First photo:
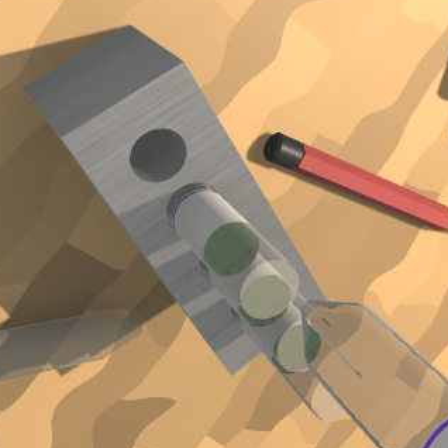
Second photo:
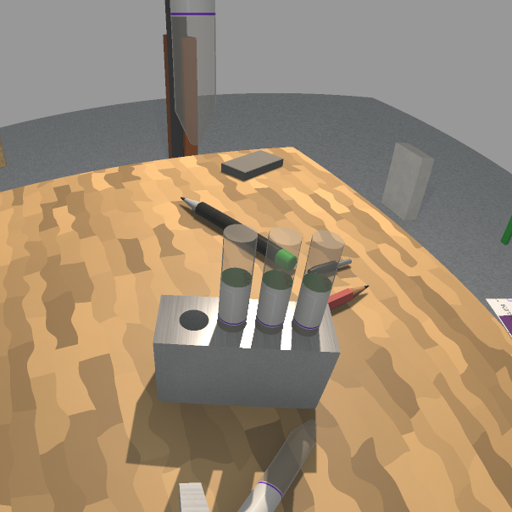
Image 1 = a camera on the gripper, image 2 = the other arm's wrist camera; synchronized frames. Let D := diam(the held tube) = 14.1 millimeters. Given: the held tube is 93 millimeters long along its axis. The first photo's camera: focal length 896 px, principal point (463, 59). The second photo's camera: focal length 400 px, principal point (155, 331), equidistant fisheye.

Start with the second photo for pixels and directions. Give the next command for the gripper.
It's lined up and straight, so guide it straight in.

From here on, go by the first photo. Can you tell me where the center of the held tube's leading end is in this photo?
(309, 308)

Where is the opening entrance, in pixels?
(158, 155)

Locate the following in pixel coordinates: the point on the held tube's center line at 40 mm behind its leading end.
(430, 430)

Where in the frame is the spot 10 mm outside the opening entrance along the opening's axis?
(171, 168)

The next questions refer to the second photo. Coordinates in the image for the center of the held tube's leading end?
(195, 143)

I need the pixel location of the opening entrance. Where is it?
(194, 319)

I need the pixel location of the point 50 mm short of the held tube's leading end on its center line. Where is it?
(192, 6)

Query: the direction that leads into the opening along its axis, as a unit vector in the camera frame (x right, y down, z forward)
[0.05, 0.69, 0.72]

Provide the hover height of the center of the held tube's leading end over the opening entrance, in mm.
89 mm

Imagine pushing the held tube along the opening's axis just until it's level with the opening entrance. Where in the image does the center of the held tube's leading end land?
(194, 320)

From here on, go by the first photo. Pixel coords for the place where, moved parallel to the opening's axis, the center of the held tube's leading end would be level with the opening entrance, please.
(158, 156)

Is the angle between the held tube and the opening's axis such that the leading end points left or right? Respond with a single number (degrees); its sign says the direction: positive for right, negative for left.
0
